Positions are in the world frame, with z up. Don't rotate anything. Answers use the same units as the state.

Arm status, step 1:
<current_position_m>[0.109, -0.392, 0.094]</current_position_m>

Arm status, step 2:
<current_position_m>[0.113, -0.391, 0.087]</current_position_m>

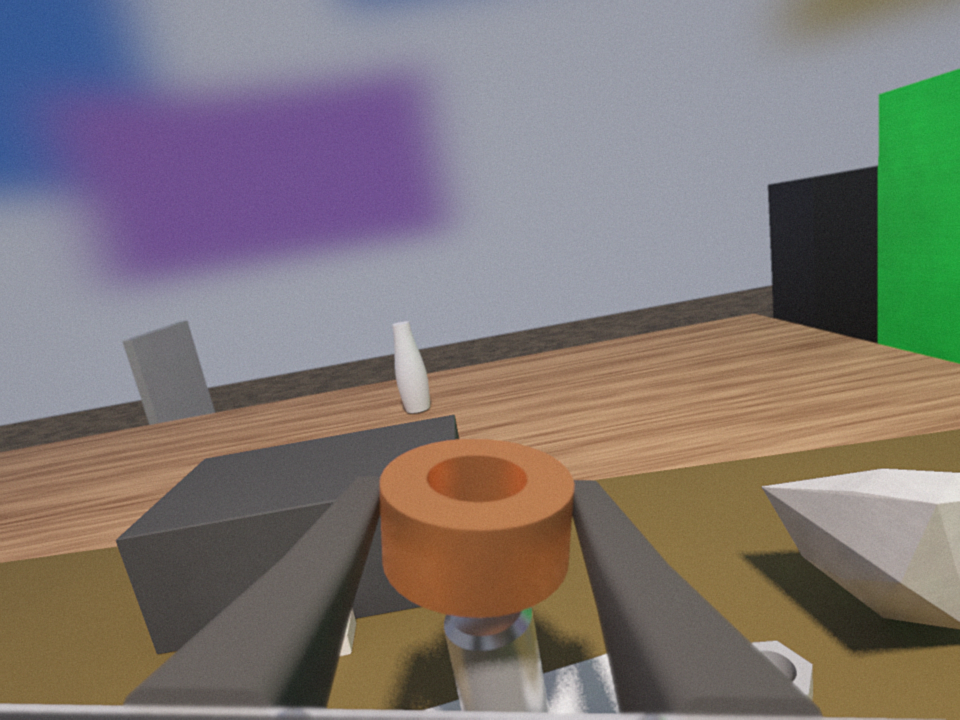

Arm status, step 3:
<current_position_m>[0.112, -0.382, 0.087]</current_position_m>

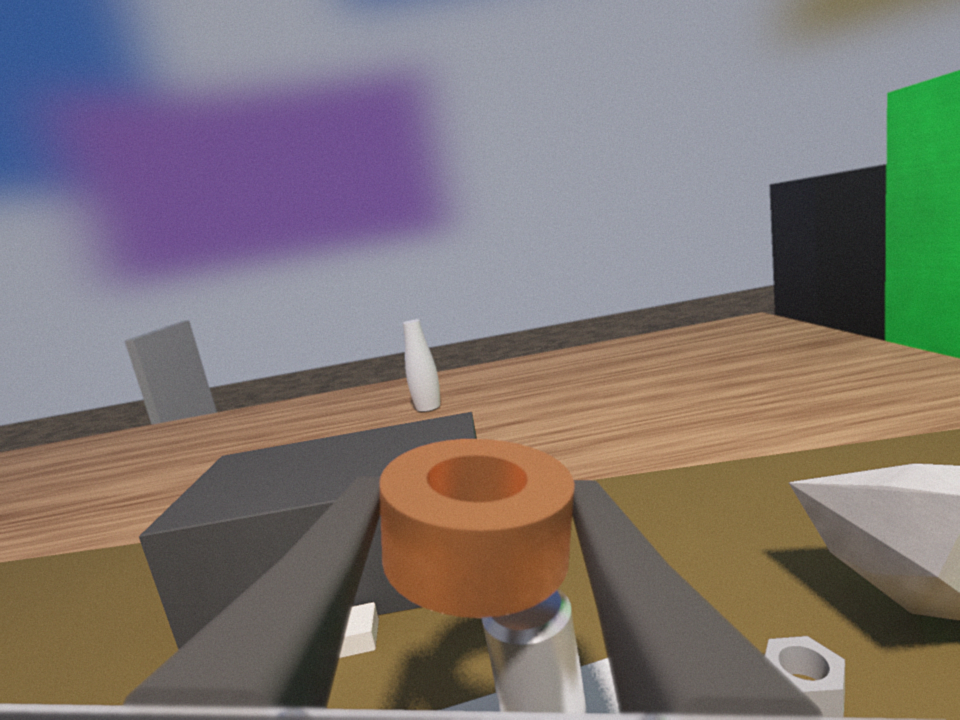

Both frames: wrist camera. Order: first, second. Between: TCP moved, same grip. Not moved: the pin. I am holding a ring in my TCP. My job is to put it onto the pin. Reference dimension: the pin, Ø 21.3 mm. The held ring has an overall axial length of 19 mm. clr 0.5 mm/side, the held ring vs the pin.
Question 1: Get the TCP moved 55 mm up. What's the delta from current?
[0.000, 0.000, 0.055]
